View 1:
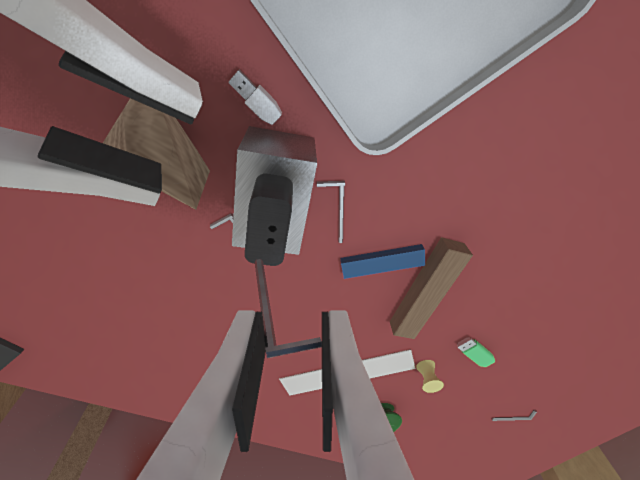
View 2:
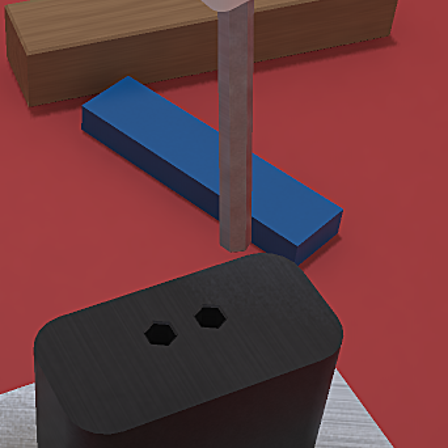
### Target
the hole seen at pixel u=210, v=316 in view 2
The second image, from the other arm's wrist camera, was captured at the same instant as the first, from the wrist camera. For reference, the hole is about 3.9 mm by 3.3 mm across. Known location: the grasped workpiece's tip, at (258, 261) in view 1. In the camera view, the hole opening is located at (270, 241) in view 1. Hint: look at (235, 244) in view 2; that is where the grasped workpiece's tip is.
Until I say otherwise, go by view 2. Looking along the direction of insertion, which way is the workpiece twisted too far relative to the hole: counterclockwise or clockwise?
counterclockwise
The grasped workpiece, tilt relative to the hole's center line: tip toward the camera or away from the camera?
Toward
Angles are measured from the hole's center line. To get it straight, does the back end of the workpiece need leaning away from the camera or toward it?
Toward the camera
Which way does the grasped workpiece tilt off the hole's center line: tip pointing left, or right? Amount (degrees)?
Right, 6.5 deg
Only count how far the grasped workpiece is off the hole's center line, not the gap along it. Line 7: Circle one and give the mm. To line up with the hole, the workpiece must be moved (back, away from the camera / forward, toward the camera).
Back, away from the camera, 3.4 mm
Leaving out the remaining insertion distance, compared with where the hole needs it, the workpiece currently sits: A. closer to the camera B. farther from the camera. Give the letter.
A
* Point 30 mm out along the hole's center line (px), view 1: (264, 284)
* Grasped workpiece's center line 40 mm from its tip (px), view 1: (269, 338)
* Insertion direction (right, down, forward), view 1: [-0.04, -0.55, 0.83]
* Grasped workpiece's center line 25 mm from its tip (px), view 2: (235, 43)
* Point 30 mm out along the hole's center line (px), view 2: (234, 133)
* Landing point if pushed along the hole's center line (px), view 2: (221, 338)
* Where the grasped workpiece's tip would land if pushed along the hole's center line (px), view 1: (262, 239)
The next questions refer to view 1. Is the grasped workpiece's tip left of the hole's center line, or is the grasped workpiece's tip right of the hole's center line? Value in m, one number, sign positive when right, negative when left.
-0.0038
